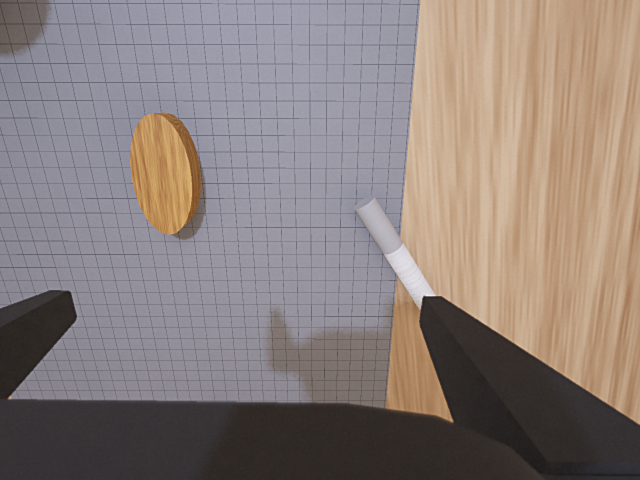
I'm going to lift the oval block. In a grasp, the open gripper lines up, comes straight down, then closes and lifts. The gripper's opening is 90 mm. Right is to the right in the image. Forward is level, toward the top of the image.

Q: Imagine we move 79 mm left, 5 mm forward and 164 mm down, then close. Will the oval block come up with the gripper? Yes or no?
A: Yes

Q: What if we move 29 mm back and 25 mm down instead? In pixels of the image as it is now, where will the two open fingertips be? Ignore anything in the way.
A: [138, 338] and [394, 341]

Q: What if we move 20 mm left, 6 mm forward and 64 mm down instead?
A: [119, 210] and [334, 214]

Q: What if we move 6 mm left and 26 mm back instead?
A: [74, 385] and [389, 389]
